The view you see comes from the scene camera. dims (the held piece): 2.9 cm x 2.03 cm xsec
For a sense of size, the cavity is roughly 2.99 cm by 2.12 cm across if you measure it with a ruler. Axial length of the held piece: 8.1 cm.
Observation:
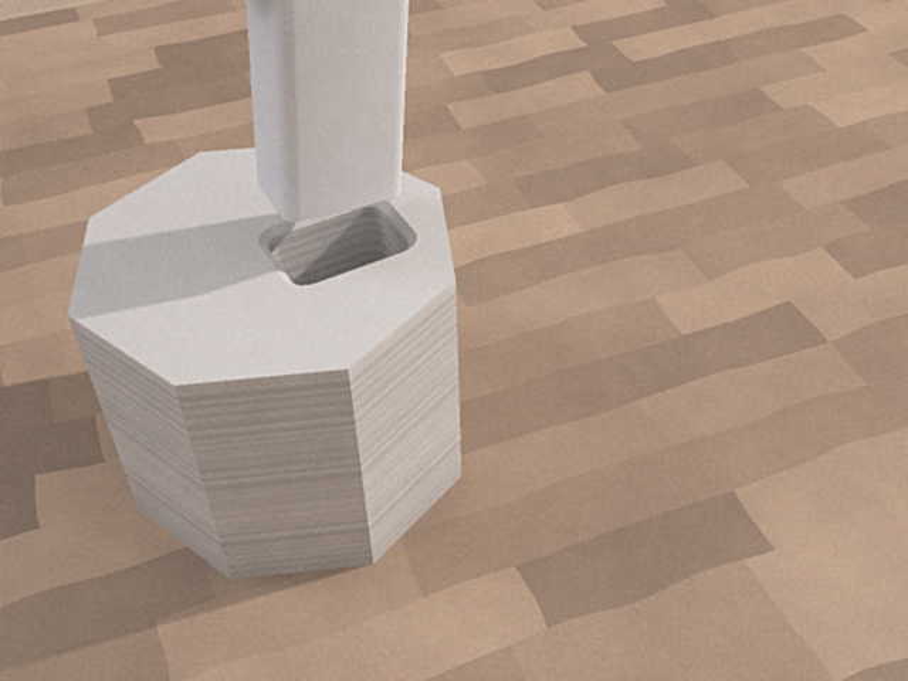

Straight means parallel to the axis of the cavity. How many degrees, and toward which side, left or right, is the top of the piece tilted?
6 degrees, right
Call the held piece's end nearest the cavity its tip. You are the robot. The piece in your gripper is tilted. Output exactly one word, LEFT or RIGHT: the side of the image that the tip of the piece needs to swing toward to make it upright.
RIGHT
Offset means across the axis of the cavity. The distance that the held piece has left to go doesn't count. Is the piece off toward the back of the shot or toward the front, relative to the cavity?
Toward the back
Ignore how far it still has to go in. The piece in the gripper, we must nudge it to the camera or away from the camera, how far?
To the camera, 2 mm.
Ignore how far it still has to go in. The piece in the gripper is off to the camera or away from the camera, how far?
Away from the camera, 2 mm.
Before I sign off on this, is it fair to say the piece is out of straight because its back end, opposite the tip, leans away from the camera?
Yes
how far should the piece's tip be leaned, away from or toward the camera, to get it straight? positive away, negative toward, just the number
+2°
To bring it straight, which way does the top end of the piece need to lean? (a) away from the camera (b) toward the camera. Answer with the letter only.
b
